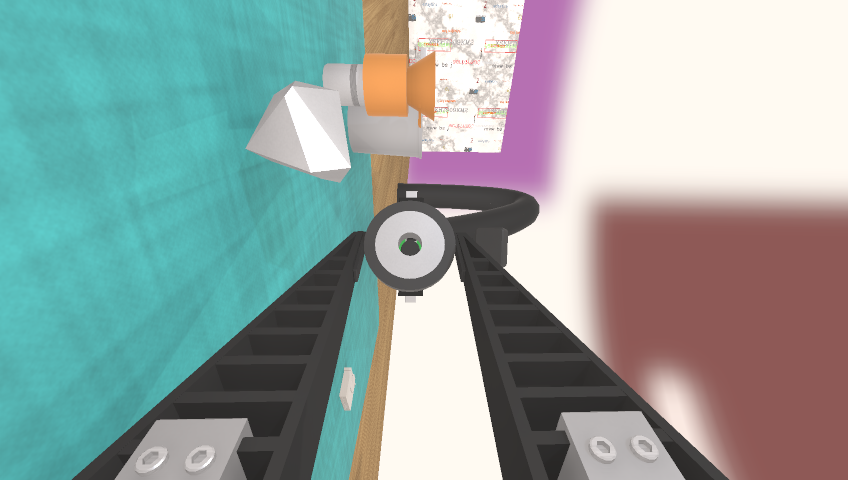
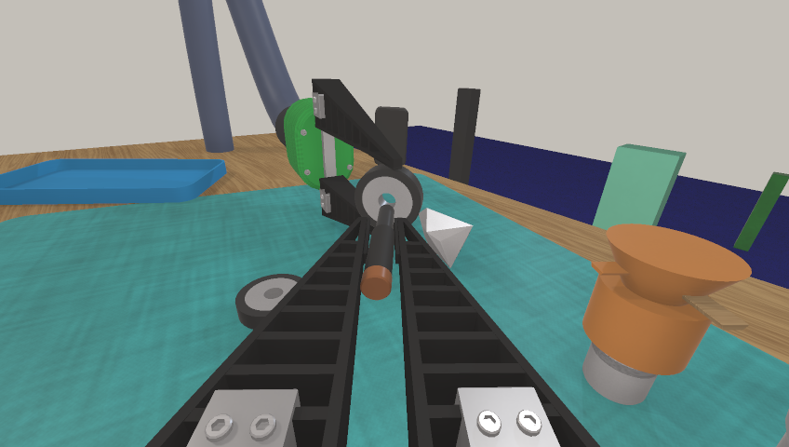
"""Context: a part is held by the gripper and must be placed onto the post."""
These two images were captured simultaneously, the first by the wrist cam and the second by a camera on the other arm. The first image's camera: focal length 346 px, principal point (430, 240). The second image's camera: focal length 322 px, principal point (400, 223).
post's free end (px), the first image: (410, 248)
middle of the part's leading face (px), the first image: (410, 248)
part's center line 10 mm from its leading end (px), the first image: (410, 244)
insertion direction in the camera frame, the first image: [-0.06, 0.06, 1.00]
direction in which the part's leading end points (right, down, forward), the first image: [-0.05, 0.23, 0.97]
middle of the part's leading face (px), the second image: (386, 201)
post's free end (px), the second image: (386, 211)
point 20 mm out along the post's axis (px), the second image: (388, 197)
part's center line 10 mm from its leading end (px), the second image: (390, 195)
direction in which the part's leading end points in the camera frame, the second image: [-0.20, 0.44, -0.88]
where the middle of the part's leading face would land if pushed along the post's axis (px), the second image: (385, 211)
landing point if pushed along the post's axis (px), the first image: (410, 249)
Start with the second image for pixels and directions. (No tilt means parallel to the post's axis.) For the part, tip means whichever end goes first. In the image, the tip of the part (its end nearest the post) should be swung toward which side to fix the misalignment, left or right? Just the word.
right
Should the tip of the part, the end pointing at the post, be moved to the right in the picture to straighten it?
Yes
